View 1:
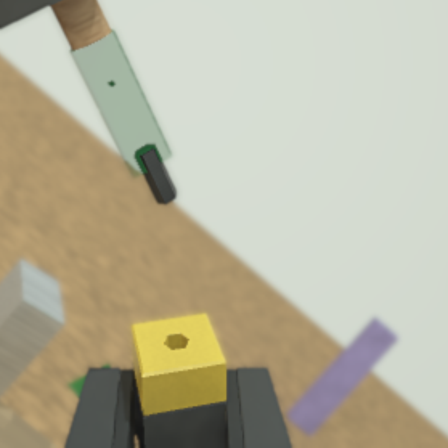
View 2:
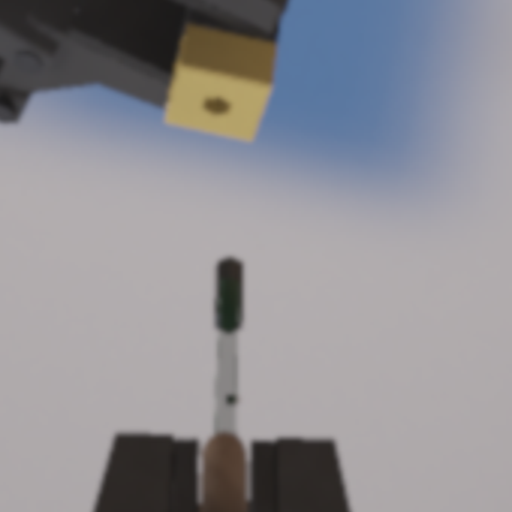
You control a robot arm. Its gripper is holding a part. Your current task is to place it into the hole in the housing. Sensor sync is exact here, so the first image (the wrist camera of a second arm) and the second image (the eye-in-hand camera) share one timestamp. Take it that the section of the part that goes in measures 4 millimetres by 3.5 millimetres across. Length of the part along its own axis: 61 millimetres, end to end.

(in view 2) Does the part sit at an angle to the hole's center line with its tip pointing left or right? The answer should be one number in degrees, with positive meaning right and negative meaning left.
-4
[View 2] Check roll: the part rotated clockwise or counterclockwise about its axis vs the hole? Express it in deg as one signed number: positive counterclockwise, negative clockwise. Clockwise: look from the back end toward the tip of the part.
11
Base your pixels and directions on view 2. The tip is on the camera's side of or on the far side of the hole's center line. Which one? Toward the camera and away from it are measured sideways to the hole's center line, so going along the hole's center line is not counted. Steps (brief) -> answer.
View 2: tip at (230, 267), hole at (216, 106)
View 1: tip at (167, 198), hole at (176, 341)
Let g be the gap along the axis, d the offset away from view 2's camera, and s the offset to the right in view 2
s ≈ 4.9 mm
In view 2 it looks 19.2 mm out along the axis: 0.81 g + 0.59 d - 0.01 s = 19.2
In view 1 it looks -0.7 mm across the axis (right is positive): 0.96 d - 0.28 s = -0.7
Solving: g = 23.3 mm, d = 0.7 mm
Answer: far side
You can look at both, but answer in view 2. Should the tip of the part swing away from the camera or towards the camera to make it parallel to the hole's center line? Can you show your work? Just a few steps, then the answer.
If it were straight, the part would be seen about 60° from end-on
It's seen about 39° from end-on
Its back end leans 60 - 39 = 21° towards the camera, so its tip points away from the camera
Answer: towards
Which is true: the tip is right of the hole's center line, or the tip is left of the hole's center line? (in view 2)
right
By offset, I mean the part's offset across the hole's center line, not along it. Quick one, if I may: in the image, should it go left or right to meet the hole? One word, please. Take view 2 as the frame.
left
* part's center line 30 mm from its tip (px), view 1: (89, 35)
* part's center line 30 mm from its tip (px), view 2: (224, 463)
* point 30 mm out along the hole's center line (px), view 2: (183, 308)
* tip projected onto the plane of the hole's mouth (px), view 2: (251, 114)
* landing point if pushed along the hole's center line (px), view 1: (171, 322)
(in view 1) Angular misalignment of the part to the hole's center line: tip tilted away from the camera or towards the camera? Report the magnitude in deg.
away, 2 deg
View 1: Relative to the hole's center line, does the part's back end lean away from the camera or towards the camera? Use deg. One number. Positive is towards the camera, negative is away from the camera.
2
